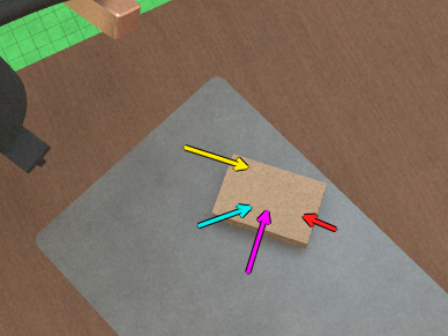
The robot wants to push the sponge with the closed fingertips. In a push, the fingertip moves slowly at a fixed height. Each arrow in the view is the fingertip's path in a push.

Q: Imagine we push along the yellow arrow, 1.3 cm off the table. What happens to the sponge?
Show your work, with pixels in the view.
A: The push goes from (185, 147) to (245, 166).
In the view, it goes mostly right.
The center of mass is at (269, 201).
The push's line passes above the center of mass.
Pushing right, above the center of mass, turns it clockwise.
Answer: It slides, and turns clockwise by about 10° (seen from above).
